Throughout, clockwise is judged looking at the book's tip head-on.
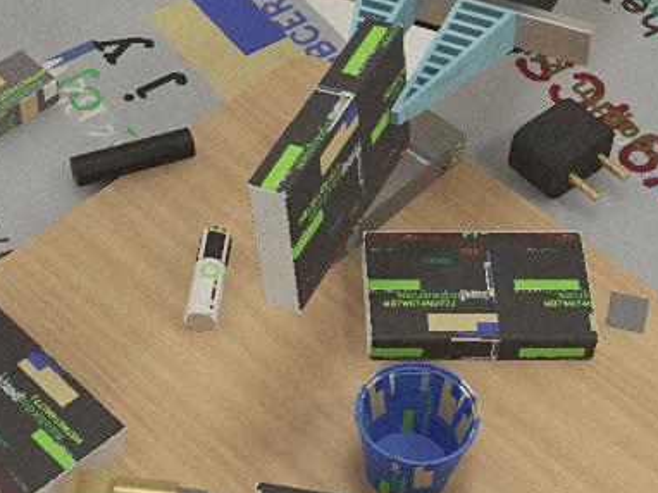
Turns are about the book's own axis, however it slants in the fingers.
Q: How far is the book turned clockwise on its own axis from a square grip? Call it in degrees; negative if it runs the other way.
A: -3.6
